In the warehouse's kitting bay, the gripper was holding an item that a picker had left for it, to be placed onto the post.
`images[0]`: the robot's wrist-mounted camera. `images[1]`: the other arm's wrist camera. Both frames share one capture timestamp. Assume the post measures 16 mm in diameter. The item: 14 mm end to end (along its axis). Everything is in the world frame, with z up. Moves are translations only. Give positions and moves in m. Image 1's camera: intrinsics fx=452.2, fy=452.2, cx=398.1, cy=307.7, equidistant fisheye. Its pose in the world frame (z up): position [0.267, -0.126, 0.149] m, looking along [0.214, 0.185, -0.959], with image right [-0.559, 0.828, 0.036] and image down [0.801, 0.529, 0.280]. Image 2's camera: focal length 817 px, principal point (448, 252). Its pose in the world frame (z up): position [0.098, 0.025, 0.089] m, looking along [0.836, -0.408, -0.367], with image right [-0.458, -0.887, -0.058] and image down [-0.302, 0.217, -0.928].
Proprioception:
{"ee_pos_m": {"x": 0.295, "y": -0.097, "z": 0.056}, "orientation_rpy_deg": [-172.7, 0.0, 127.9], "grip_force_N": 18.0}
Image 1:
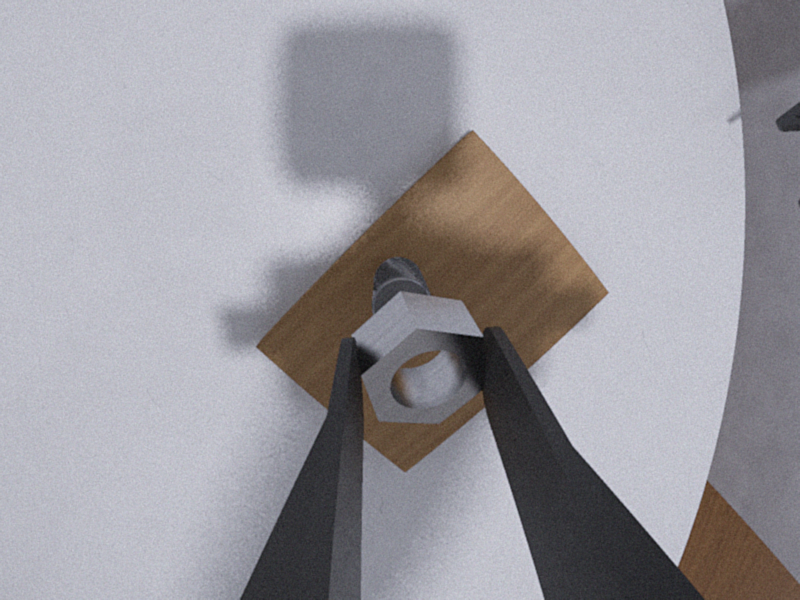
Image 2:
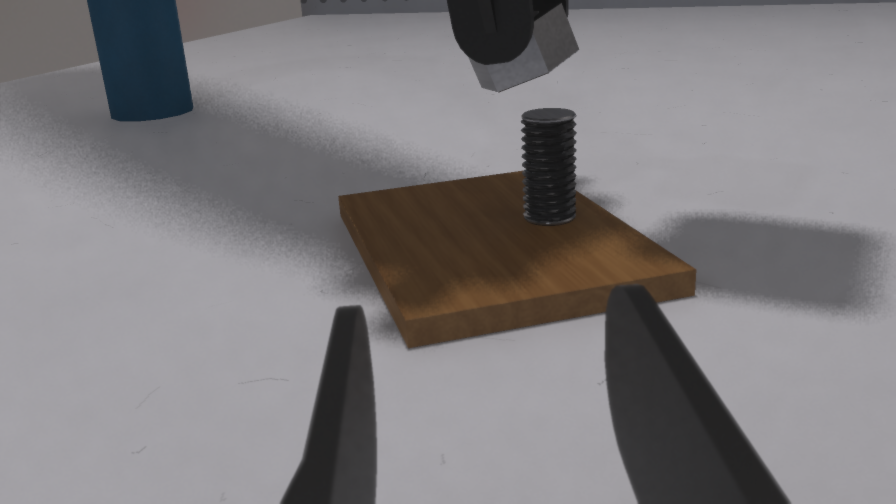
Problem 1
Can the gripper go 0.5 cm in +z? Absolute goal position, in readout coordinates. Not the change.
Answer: {"x": 0.295, "y": -0.097, "z": 0.061}
